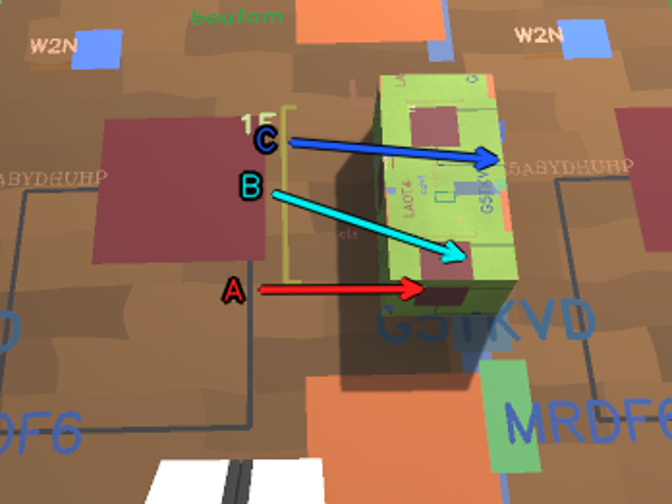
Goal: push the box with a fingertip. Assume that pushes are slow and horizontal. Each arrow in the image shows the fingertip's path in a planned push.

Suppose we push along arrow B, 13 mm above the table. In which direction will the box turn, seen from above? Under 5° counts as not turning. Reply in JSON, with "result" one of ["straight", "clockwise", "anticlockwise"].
{"result": "anticlockwise"}
